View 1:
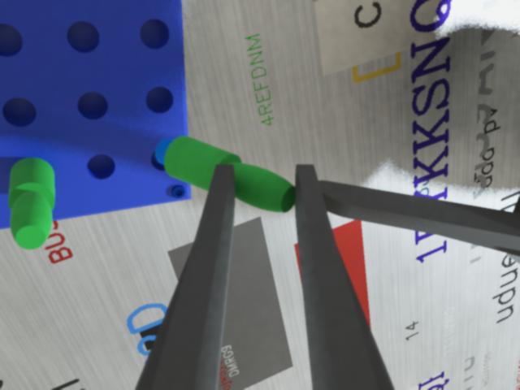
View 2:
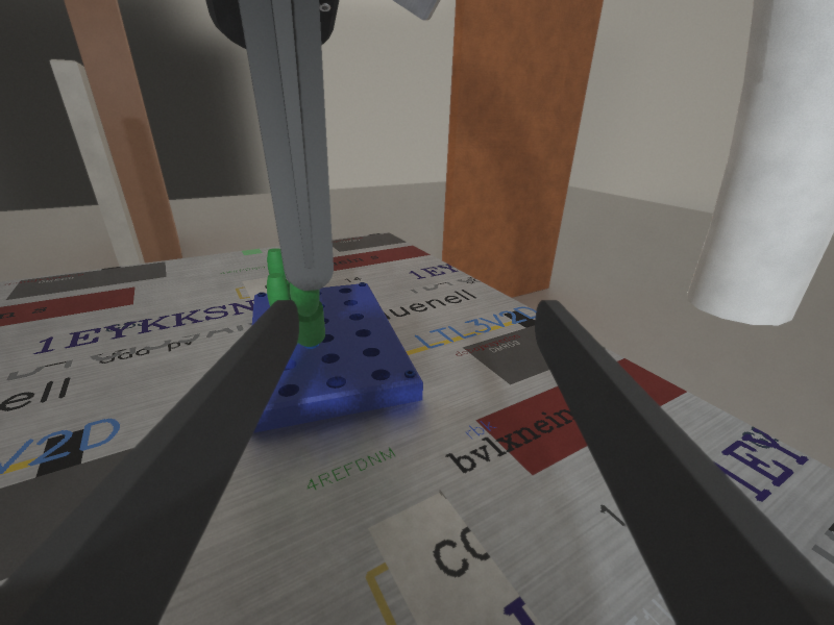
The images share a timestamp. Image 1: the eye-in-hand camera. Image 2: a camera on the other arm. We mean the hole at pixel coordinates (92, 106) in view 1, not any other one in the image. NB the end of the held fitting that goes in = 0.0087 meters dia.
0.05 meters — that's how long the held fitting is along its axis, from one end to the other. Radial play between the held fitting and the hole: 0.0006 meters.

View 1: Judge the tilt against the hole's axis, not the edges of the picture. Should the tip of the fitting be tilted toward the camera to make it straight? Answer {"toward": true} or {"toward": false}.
{"toward": false}
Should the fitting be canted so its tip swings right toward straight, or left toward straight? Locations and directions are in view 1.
Right
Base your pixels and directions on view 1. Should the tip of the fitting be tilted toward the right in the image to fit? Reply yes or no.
yes
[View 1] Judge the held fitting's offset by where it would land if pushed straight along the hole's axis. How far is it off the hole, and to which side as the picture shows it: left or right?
15.4 mm to the right
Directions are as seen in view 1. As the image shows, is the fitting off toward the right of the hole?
Yes
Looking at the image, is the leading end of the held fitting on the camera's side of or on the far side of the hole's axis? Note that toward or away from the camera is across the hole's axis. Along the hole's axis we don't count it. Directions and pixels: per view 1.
far side
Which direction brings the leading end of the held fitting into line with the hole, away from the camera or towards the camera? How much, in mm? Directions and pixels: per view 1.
towards, 15.0 mm
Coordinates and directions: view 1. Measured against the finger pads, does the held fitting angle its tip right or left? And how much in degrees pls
left, 52 degrees
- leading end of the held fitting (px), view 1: [164, 150]
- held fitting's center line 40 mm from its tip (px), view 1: [261, 188]
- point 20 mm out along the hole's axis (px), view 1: [98, 124]
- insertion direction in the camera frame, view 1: [-0.37, -0.43, 0.82]
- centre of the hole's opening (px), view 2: [330, 358]
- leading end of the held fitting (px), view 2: [311, 341]
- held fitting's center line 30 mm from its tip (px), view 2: [306, 305]
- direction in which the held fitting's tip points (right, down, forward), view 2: [-0.16, 0.54, 0.83]
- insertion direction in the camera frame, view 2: [-0.02, 0.89, 0.46]
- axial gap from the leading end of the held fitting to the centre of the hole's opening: 23.3 mm
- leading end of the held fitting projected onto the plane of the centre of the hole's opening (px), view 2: [315, 381]
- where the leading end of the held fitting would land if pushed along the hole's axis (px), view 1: [151, 127]
